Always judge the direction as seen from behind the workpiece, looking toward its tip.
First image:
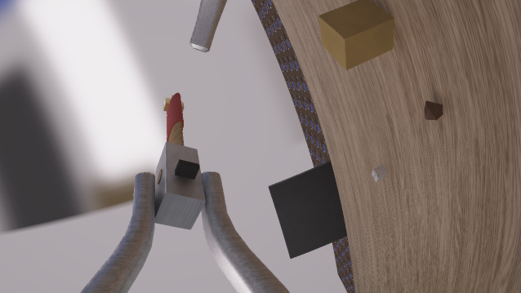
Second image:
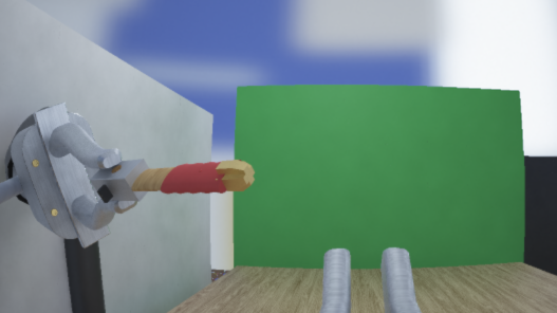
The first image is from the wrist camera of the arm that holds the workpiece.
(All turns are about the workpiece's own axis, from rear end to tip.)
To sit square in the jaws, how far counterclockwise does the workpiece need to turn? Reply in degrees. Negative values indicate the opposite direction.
16
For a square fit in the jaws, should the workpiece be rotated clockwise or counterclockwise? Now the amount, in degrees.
Counterclockwise, 16°
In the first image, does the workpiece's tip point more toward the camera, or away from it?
Away
